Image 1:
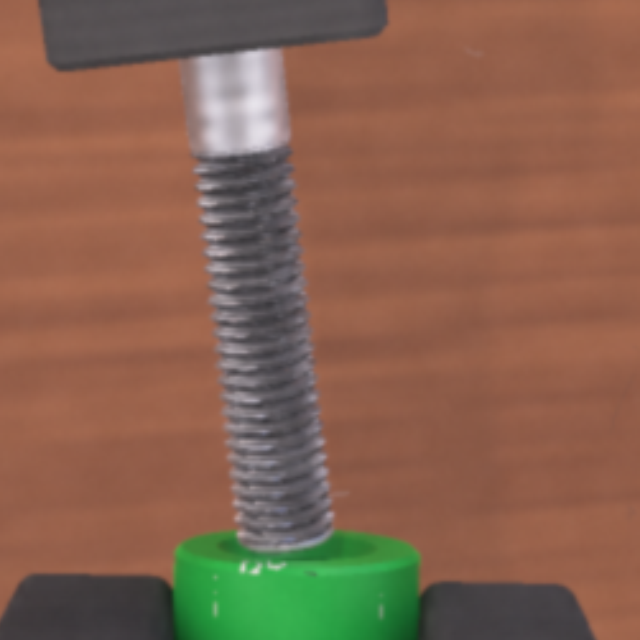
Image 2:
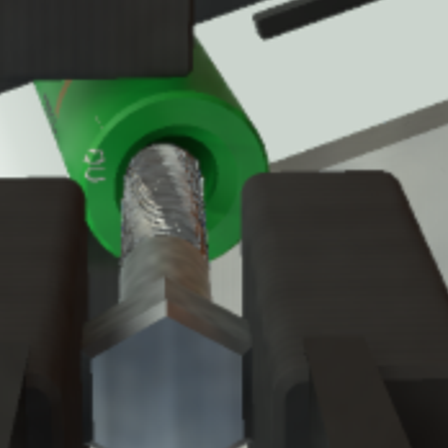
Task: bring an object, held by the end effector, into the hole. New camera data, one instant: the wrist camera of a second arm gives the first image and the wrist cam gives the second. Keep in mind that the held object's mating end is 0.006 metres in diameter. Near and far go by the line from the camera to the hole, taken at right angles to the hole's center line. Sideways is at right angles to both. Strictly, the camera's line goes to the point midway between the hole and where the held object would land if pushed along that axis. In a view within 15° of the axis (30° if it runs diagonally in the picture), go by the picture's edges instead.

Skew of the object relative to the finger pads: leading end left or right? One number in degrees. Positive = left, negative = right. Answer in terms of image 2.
0

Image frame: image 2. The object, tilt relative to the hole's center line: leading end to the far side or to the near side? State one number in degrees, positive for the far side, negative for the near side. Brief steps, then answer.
Leading end at [162, 180]
30 mm back along its center line: [165, 310]
If it were straight, that would be at [254, 365]
The difference has a component of 83.2 px to the near side
At about 14.3 px/mm, that's 83.2 / 14.3 = 5.8 mm
Its tail end leans asin(5.8 / 30) = 11° that way, so its leading end points to the far side
Answer: 11

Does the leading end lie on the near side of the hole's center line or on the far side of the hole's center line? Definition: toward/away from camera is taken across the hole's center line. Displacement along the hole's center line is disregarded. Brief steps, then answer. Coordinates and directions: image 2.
Image 2: leading end at [162, 180], hole at [176, 184]
Image 1: leading end at [286, 537], hole at [297, 546]
Let g be the gap along the axis, d the offset away from image 2's camera, and s the offset to the right in image 2
s ≈ -0.8 mm
In image 2 it looks -0.7 mm out along the axis: 0.43 g + 0.9 d + 0.01 s = -0.7
In image 1 it looks 0.5 mm out along the axis: 0.99 g + 0.07 d + 0.15 s = 0.5
Solving: g = 0.7 mm, d = -1.1 mm
Answer: Near side

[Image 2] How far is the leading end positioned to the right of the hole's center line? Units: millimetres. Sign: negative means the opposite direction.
-0.8

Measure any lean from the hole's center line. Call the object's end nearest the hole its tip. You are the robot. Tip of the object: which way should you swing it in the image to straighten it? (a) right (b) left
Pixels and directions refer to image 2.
b

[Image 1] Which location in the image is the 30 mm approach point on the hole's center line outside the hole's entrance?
[307, 44]

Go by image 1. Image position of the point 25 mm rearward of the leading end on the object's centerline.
[238, 122]

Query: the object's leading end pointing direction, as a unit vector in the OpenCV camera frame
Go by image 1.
[0.11, 0.96, 0.25]

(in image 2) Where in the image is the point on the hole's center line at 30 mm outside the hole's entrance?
[270, 367]

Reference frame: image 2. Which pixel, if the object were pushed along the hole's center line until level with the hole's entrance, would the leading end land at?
[161, 177]

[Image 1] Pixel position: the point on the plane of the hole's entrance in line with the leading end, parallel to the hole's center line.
[286, 549]

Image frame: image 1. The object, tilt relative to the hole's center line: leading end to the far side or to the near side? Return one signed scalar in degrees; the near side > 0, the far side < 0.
-11

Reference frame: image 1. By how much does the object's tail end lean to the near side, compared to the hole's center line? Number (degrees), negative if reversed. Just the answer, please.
11
